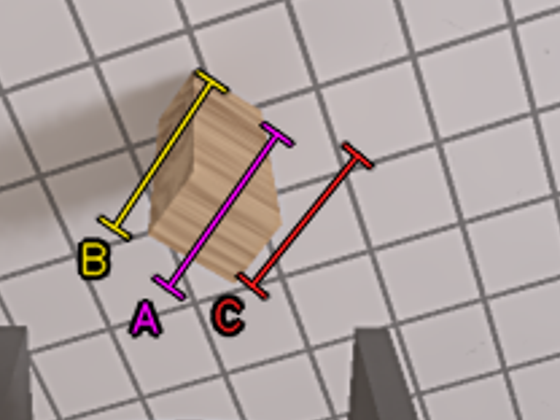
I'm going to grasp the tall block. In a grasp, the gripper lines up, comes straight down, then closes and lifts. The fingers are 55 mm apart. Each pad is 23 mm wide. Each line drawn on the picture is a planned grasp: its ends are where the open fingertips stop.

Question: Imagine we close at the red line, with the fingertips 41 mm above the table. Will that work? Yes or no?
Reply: No
